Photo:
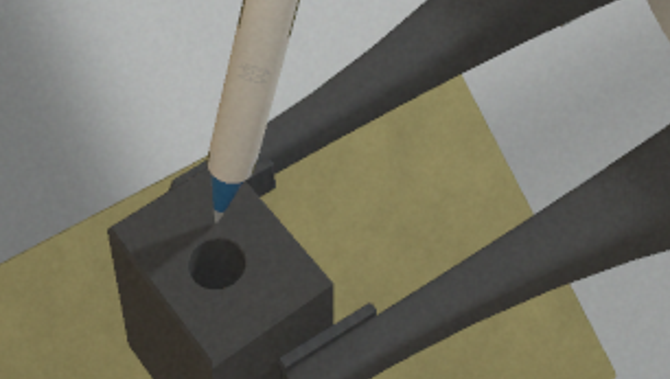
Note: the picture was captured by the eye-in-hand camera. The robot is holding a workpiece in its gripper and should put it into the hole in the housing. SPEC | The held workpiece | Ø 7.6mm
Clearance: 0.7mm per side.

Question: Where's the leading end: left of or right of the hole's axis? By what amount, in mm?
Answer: 0.6 mm right
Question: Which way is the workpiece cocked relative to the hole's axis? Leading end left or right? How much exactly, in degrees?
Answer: 10° left
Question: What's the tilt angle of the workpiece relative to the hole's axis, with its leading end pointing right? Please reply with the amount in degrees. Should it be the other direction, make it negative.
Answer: -10
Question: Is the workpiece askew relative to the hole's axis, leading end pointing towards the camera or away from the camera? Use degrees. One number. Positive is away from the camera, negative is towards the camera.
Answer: 2
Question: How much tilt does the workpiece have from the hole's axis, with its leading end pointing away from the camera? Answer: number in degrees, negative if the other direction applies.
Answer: 2
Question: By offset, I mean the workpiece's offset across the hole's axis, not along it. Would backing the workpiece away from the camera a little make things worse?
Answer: Yes
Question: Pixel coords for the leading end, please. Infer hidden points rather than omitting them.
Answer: (216, 220)
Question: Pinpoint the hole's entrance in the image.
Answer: (216, 263)
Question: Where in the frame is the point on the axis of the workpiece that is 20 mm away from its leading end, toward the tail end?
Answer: (234, 149)
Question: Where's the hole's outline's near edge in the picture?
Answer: (218, 288)
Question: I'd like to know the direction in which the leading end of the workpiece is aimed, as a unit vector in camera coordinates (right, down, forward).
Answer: [-0.19, 0.71, 0.68]
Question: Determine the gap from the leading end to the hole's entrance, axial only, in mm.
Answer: 0.9
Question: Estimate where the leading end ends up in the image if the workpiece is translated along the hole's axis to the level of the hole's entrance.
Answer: (216, 223)
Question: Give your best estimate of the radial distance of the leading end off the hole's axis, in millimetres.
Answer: 7.3
